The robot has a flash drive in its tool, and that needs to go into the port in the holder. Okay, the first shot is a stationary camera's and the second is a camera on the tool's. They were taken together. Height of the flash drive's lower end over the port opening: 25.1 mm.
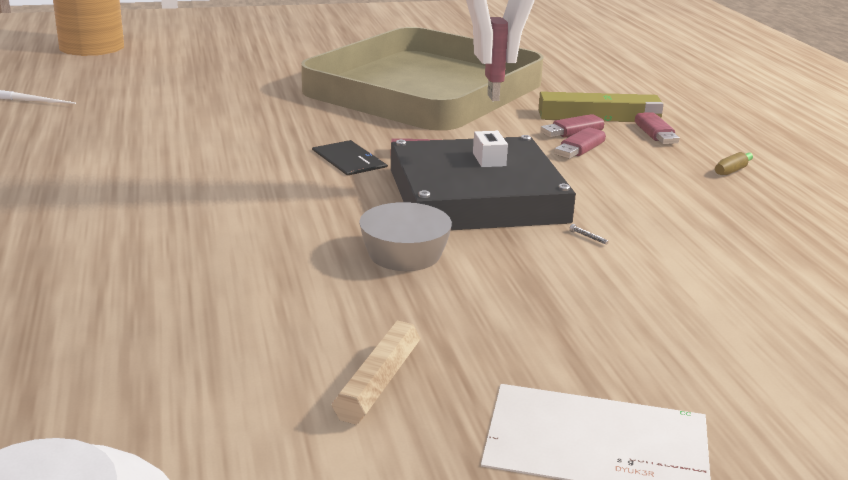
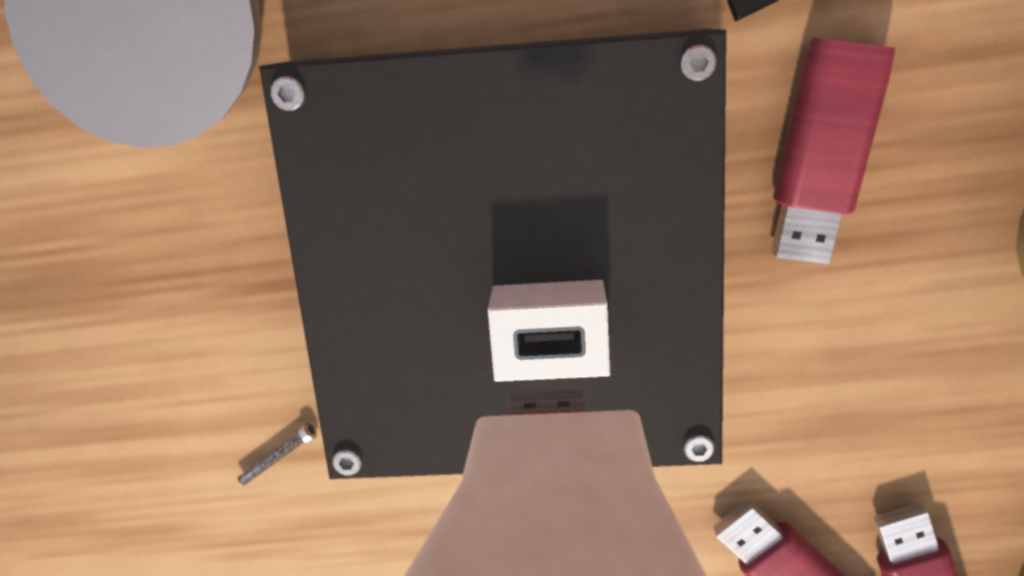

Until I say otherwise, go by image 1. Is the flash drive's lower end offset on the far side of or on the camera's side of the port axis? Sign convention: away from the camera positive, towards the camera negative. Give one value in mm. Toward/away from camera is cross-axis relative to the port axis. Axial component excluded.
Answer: -0.2
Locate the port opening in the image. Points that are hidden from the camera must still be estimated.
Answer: (490, 137)
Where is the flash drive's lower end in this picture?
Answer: (493, 98)
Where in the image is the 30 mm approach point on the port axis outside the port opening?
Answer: (494, 90)
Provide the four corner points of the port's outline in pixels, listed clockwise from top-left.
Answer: (484, 134), (492, 133), (497, 141), (489, 141)
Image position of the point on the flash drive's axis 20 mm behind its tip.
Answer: (495, 65)
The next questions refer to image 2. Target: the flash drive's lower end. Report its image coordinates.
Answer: (547, 401)
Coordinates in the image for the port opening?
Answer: (549, 343)
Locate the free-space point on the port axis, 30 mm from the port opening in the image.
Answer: (548, 416)
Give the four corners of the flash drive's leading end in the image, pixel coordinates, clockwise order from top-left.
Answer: (510, 390), (583, 387), (585, 411), (512, 415)
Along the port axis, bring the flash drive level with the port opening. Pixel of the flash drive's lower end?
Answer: (548, 342)
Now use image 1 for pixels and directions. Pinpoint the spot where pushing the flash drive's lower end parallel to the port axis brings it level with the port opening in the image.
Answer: (490, 137)
